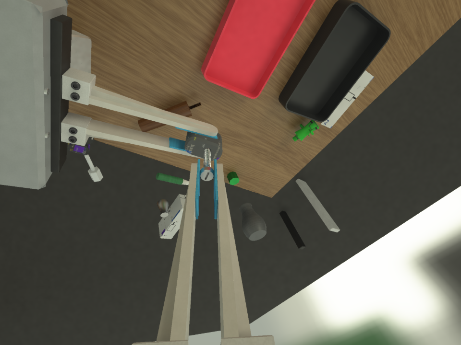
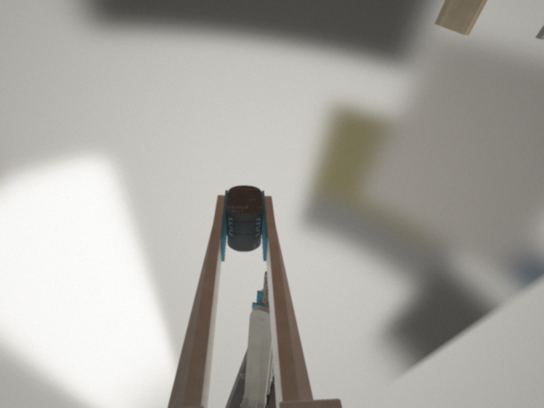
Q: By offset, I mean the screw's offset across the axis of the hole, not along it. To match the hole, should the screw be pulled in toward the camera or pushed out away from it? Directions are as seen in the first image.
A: Pushed out

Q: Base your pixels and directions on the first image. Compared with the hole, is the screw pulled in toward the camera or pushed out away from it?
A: Pulled in

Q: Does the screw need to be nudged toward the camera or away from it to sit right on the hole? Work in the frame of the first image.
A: Away from it
